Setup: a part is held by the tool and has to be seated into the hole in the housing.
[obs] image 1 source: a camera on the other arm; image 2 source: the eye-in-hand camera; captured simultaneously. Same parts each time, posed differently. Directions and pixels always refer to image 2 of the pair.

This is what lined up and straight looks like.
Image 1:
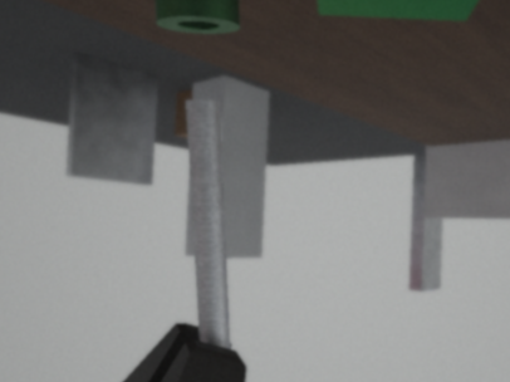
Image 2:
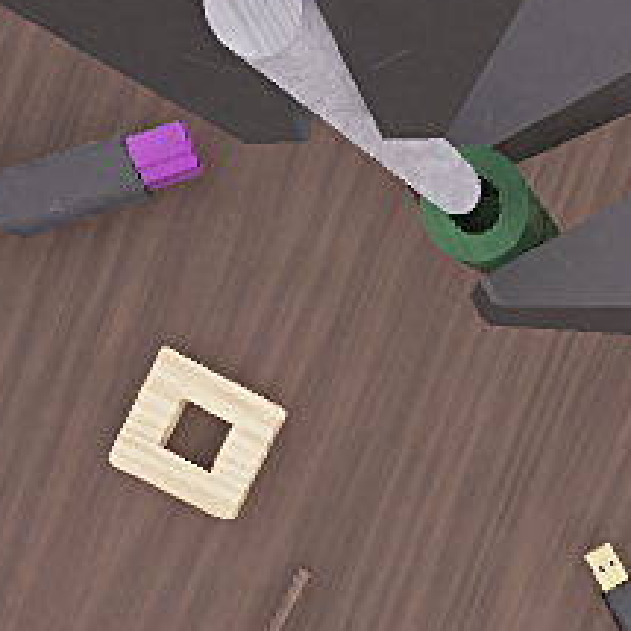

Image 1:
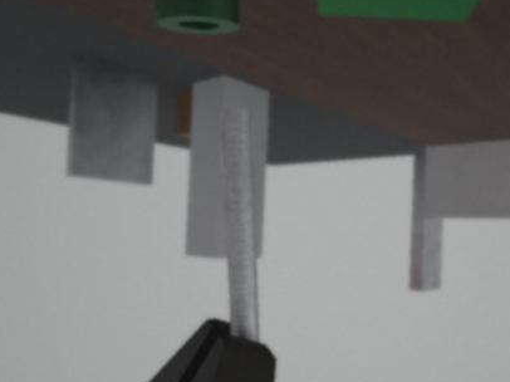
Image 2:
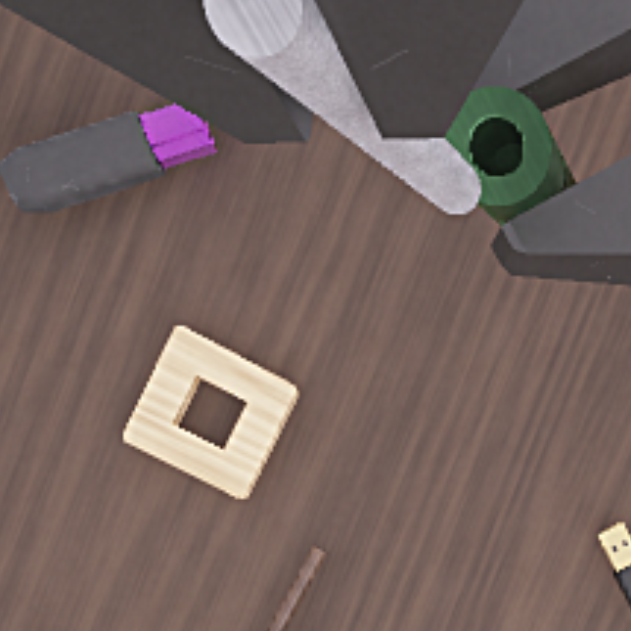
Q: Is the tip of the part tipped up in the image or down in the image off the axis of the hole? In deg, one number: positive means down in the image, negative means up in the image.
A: 0
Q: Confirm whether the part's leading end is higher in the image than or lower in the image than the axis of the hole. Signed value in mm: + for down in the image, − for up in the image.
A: +5.8
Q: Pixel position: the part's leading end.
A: (455, 187)
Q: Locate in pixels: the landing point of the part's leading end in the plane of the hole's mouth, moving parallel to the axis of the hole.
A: (476, 205)

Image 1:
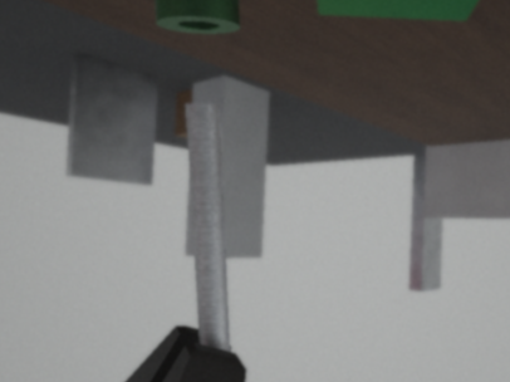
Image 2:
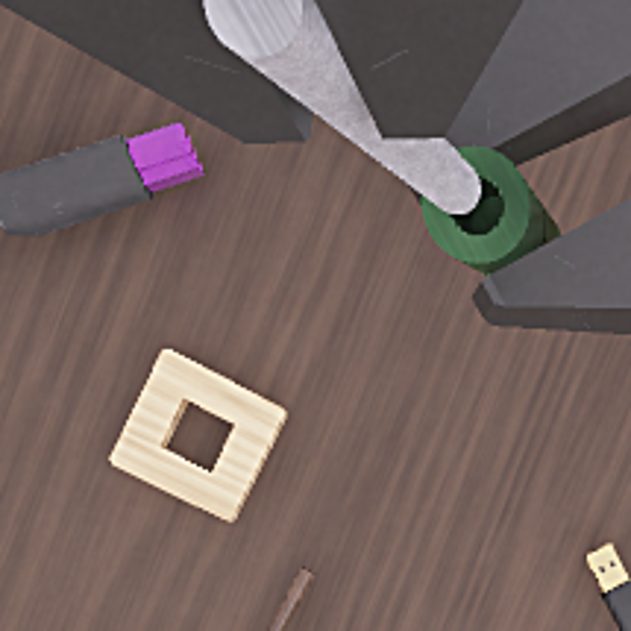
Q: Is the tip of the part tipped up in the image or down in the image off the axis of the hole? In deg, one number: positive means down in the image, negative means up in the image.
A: 0
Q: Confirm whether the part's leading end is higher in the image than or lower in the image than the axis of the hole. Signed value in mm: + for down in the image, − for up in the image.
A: 0.0
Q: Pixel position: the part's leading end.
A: (455, 187)
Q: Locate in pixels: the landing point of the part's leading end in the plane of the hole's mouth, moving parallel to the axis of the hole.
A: (474, 205)
